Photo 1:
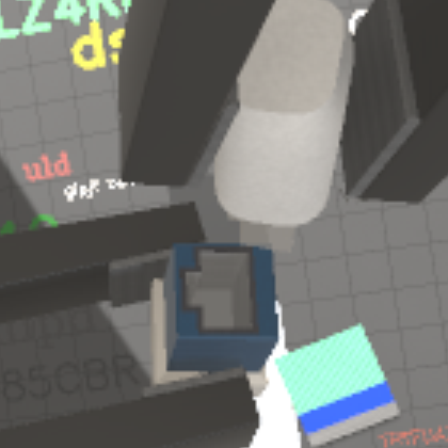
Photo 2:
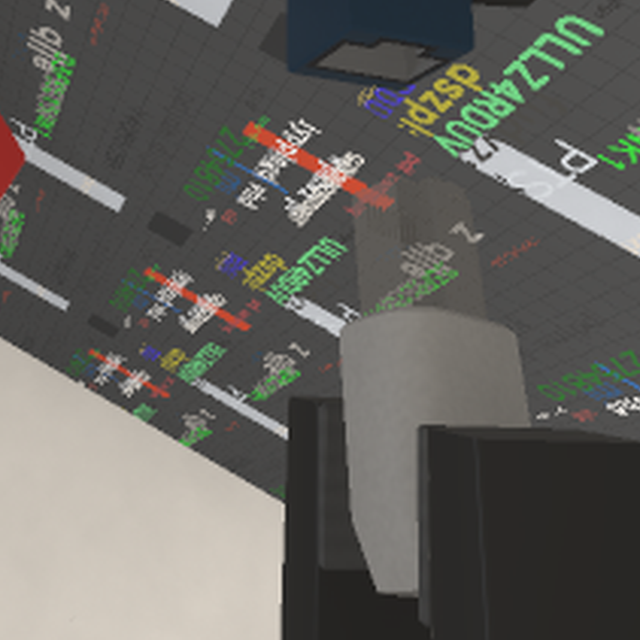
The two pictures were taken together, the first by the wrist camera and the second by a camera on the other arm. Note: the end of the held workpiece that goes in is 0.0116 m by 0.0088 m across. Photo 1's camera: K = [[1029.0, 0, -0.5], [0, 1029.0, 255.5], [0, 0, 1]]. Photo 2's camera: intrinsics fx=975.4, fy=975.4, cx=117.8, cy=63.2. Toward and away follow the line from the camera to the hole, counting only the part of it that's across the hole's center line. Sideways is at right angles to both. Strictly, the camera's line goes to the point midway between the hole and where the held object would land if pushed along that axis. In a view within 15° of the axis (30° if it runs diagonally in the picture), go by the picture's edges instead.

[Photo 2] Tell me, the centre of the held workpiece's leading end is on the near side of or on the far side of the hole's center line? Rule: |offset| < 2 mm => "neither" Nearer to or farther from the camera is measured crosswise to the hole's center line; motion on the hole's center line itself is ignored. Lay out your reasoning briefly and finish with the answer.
Photo 2: tip at [410, 196], hole at [377, 63]
Photo 1: tip at [272, 209], hole at [225, 289]
Let g be the gap along the axis, d the offset away from photo 2's camera, and s the offset to the right in photo 2
s ≈ 2.8 mm
In photo 2 it looks 15.2 mm out along the axis: 0.93 g + 0.37 d = 15.2
In photo 1 it looks 12.3 mm out along the axis: 0.4 g + 0.76 d + 0.52 s = 12.3
Solving: g = 13.5 mm, d = 7.2 mm
Answer: far side
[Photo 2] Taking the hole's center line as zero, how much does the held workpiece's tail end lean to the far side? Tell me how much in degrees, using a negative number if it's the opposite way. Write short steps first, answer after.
If it were straight, the held workpiece would be seen about 76° from end-on
It's seen about 67° from end-on
Its tail end leans 76 - 67 = 9° to the near side, so its tip points to the far side
Answer: -9
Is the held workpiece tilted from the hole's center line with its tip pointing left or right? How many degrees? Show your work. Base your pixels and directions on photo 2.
Tip at [410, 196]
20 mm back along its center line: [431, 378]
If it were straight, that would be at [421, 383]
The difference has a component of 9.8 px right
At about 10.12 px/mm, that's 9.8 / 10.12 = 1.0 mm
Its tail end leans asin(1.0 / 20) = 3° that way, so its tip points left
Answer: 3 degrees left
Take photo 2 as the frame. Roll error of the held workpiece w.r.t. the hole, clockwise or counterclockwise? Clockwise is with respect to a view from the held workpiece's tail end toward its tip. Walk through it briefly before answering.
Across its tip, its midline runs from [382, 208] to [440, 183]
Matched to the hole, that would run from [389, 210] to [433, 181]
So it's rolled about 13° clockwise
Answer: clockwise
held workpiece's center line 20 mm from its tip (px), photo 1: [278, 141]
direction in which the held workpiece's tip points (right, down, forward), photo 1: [0.21, 0.36, 0.91]
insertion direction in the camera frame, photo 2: [0.05, -0.93, 0.37]
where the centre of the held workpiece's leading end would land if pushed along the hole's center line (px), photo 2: [404, 84]
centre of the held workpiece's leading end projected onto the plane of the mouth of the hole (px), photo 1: [254, 250]
